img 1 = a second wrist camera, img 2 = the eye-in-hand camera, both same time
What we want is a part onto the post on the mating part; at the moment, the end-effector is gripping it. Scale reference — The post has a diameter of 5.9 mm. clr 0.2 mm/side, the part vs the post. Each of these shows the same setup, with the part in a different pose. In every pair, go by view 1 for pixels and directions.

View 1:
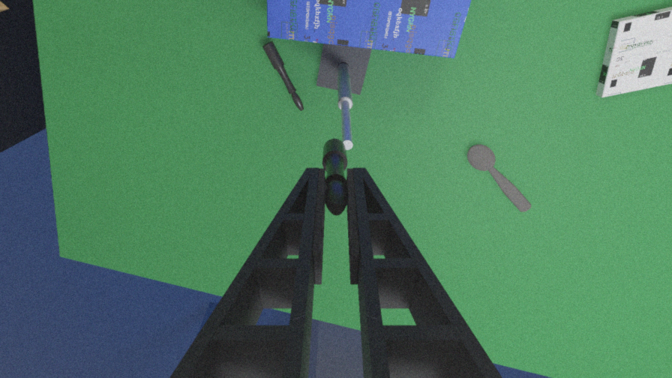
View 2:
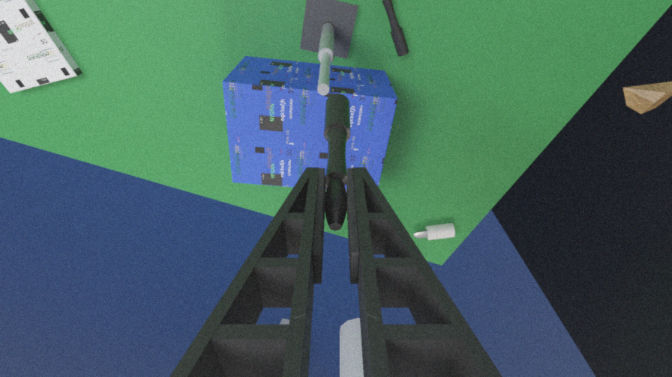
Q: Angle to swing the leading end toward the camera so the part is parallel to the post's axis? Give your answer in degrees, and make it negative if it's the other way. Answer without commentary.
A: 12
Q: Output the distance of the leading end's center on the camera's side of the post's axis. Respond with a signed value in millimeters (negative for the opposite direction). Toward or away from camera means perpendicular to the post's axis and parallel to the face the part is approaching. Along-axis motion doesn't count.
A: 3.4
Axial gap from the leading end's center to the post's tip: 11.4 mm

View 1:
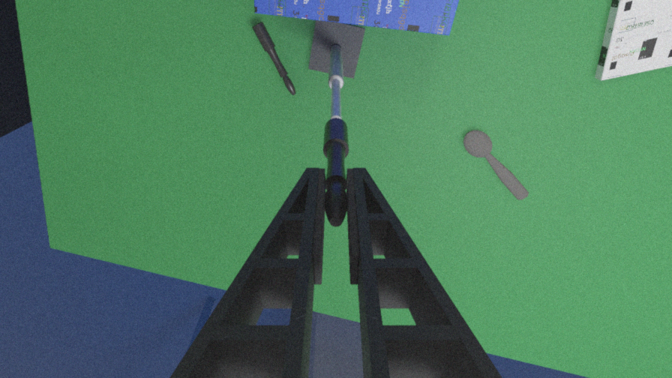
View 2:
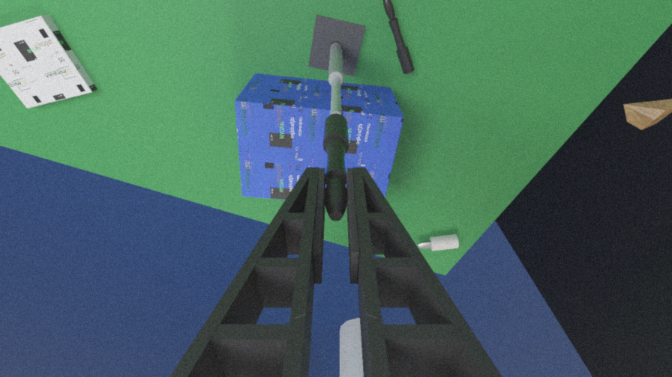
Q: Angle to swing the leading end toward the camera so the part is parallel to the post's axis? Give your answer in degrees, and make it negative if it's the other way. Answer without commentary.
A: 0
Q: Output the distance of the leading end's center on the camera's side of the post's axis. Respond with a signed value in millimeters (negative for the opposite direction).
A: 0.0
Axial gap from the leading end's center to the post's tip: 9.9 mm

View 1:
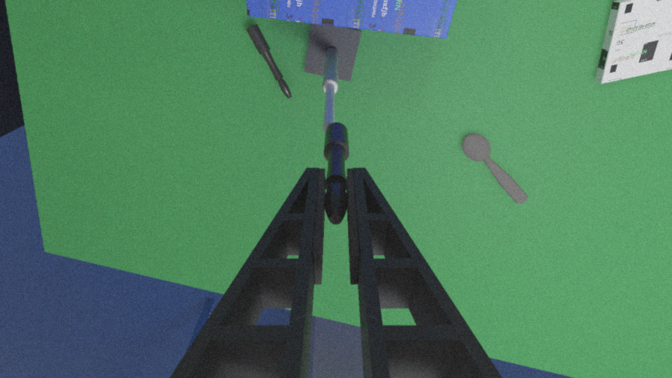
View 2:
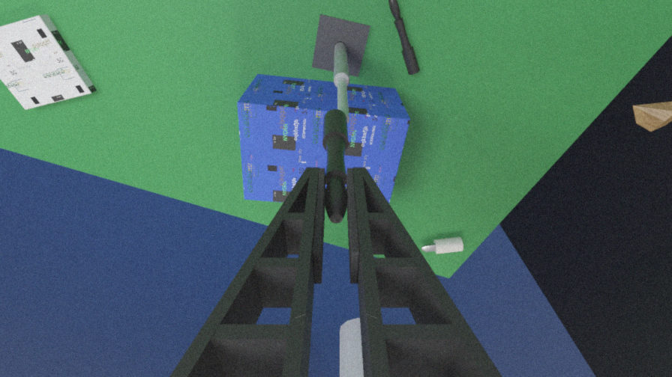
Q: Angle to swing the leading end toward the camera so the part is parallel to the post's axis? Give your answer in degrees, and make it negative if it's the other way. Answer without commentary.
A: 3
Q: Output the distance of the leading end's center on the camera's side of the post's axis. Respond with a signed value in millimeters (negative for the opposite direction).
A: -1.2
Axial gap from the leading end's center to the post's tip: 3.3 mm

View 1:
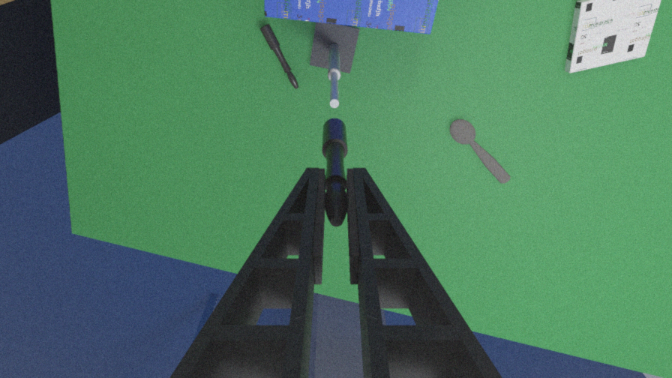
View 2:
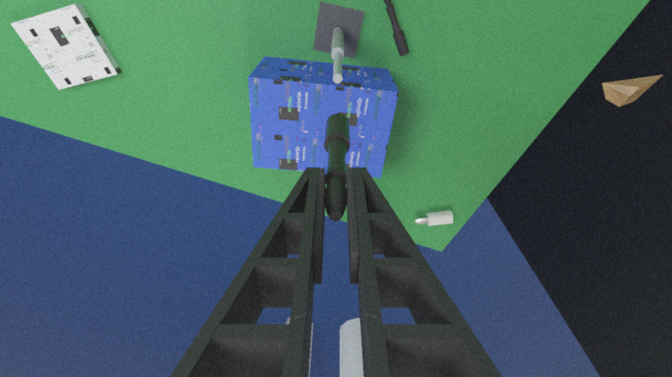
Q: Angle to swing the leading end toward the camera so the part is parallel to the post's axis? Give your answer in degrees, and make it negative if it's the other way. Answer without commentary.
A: 0
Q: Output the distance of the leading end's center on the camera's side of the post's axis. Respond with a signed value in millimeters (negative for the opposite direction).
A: 6.8
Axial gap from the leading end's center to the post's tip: 54.4 mm

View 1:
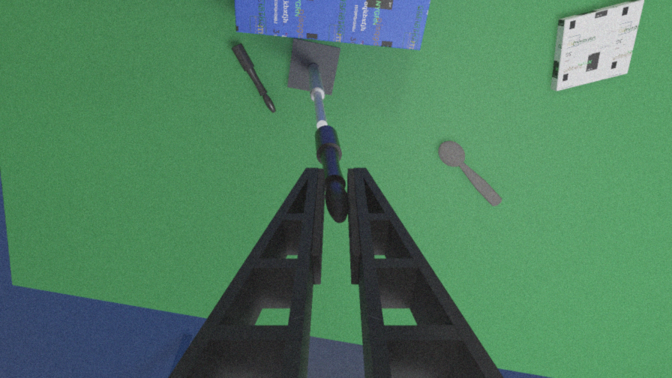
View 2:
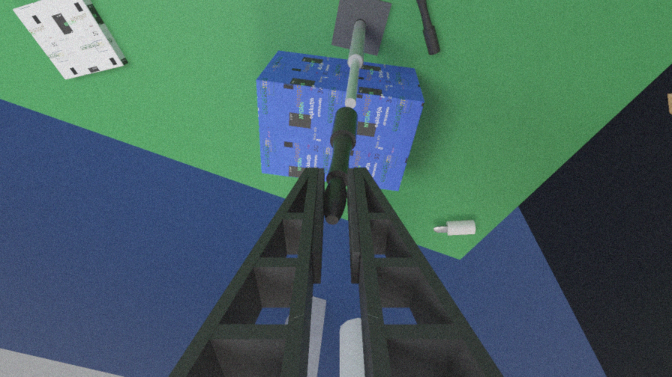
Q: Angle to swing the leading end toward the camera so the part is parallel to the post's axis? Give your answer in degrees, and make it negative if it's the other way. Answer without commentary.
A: 0
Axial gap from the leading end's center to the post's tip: 16.0 mm
